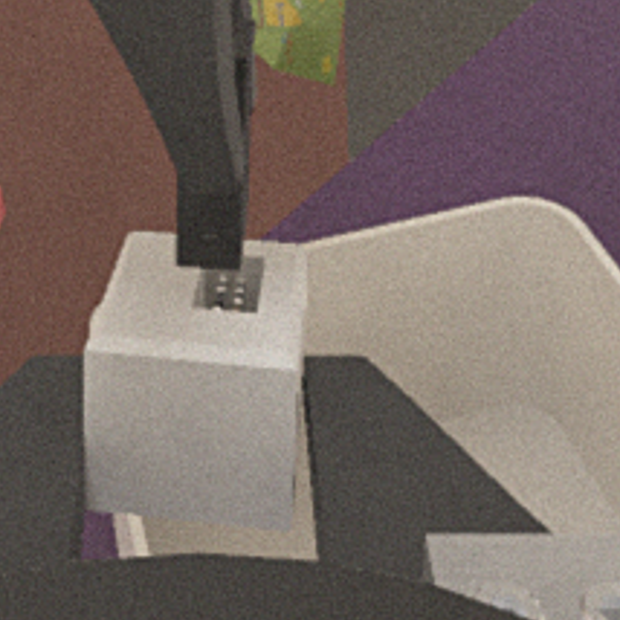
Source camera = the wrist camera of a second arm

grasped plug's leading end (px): (213, 244)
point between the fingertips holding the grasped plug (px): (226, 144)
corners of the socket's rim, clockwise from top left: (204, 252), (266, 257), (257, 313), (190, 307)
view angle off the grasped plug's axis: 63°
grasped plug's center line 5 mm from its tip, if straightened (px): (214, 199)
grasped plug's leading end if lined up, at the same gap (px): (230, 242)
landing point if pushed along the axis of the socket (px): (212, 284)

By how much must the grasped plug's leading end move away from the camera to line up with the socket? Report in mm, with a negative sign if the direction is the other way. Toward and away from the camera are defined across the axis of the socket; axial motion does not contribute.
0.7

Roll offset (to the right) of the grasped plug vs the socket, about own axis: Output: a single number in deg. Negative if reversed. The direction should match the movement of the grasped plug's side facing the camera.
1

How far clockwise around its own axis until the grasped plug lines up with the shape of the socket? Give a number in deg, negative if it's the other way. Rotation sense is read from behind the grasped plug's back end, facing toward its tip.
1

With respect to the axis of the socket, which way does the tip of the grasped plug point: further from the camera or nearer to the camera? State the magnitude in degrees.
nearer, 1°

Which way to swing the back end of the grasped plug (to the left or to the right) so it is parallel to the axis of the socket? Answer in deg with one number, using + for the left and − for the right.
0

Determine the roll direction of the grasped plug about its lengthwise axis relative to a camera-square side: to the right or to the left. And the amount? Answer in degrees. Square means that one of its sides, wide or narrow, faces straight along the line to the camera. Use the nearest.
left, 5°
